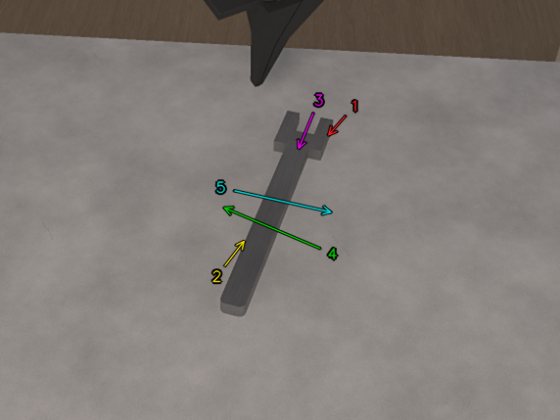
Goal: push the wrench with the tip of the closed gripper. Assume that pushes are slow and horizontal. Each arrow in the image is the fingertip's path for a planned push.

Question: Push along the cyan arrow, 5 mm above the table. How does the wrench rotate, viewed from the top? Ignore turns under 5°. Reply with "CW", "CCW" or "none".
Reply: CCW
